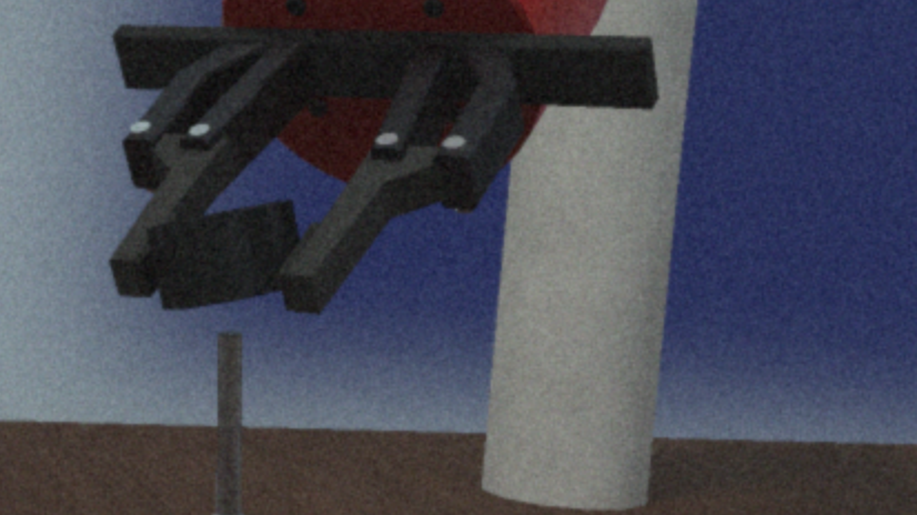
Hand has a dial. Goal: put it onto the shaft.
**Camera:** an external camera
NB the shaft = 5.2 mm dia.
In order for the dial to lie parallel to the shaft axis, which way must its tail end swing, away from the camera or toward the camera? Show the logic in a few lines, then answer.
If it were straight, the dial would be seen about 80° from end-on
It's seen about 86° from end-on
Its tail end leans 86 - 80 = 6° away from the camera, so its leading end points toward the camera
So: Toward
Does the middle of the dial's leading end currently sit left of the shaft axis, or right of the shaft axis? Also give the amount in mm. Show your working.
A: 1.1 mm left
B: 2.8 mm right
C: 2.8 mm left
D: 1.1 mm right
Leading end at (235, 296), shaft at (229, 332)
Gap along the axis ≈ 7.8 mm
Pushed straight on, it lands at (235, 332)
Its miss has a component of 5.4 px right
Scale that way ≈ 4.8 px/mm
Offset = 5.4 / 4.8 = 1.1 mm
So: D
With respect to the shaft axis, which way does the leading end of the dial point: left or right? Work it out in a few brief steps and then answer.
Leading end at (235, 296)
10 mm back along its center line: (226, 249)
If it were straight, that would be at (235, 248)
The difference has a component of 9.7 px left
At about 4.82 px/mm, that's 9.7 / 4.82 = 2.0 mm
Its tail end leans asin(2.0 / 10) = 12° that way, so its leading end points right
So: Right
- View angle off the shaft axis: 79°
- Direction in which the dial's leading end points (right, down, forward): [0.20, 0.98, 0.02]
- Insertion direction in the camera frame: [0.01, 0.99, 0.15]
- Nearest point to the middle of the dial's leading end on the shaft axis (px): (230, 296)
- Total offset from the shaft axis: 1.1 mm
